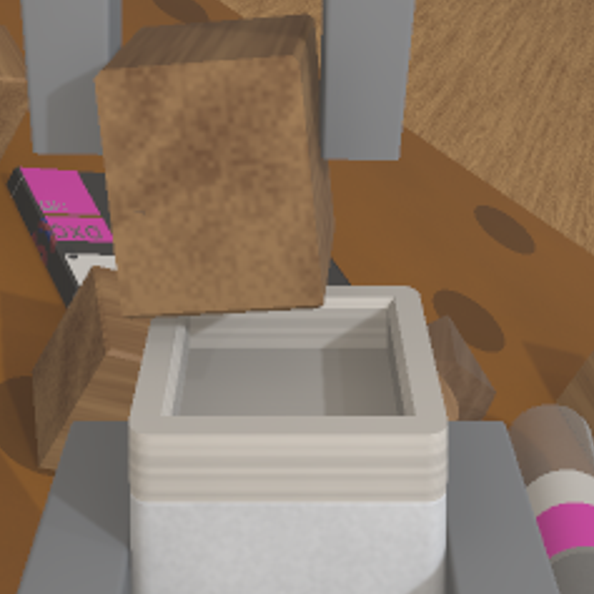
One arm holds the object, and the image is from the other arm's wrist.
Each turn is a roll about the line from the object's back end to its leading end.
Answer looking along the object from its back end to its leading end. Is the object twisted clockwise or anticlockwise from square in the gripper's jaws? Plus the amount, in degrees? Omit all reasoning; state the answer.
Clockwise, 5°

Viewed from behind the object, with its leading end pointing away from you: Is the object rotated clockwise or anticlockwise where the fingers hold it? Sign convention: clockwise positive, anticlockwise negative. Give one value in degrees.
+5
